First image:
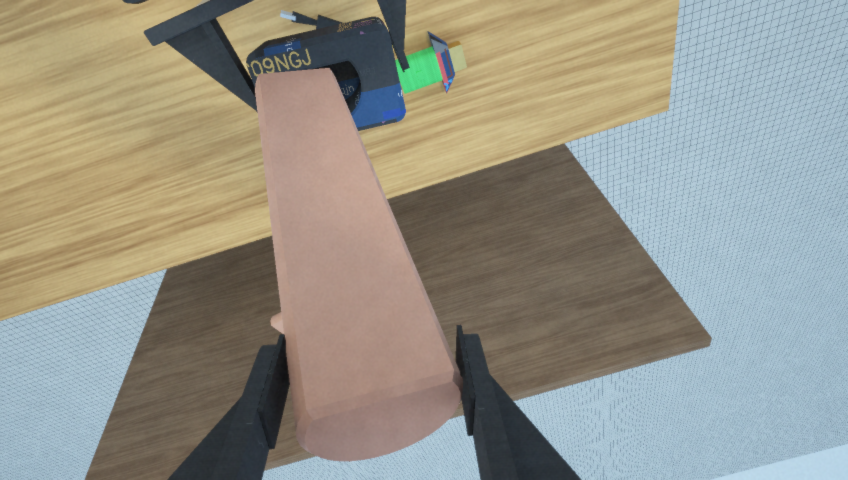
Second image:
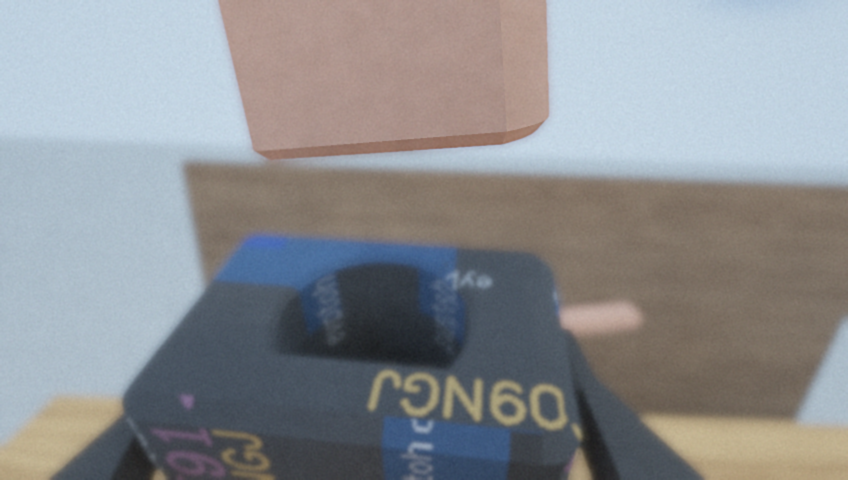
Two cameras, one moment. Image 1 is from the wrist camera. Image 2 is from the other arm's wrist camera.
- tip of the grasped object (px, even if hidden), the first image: (297, 92)
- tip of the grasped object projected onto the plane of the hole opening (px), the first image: (305, 75)
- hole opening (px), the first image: (326, 87)
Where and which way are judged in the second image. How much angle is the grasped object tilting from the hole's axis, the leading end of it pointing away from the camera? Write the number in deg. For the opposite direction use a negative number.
-15.6
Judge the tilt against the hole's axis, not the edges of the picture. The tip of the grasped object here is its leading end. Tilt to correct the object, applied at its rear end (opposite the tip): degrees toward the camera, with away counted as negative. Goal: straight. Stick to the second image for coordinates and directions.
15.6°
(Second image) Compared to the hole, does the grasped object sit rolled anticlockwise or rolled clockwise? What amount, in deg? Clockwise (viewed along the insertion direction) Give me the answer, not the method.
10.4° clockwise
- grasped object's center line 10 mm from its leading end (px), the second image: (389, 31)
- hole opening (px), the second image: (373, 314)
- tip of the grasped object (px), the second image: (403, 141)
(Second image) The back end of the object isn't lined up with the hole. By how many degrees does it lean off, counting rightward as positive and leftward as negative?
-4.4°
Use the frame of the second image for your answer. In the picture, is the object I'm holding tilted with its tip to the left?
No
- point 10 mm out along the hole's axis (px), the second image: (368, 260)
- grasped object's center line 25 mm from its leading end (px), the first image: (307, 126)
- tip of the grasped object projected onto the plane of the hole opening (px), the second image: (411, 351)
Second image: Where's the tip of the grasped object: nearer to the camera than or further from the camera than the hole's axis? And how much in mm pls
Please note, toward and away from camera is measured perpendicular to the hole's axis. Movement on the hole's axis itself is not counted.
8 mm nearer
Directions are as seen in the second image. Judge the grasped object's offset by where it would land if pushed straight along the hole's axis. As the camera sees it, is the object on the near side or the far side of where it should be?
the near side
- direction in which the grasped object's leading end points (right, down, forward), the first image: [-0.31, -0.65, 0.69]
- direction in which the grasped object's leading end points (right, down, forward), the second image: [0.11, 0.94, 0.33]
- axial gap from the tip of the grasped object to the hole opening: 30 mm
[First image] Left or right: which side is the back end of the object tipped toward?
Right
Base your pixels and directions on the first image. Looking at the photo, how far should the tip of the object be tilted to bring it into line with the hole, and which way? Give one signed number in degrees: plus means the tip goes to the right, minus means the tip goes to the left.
10.4°
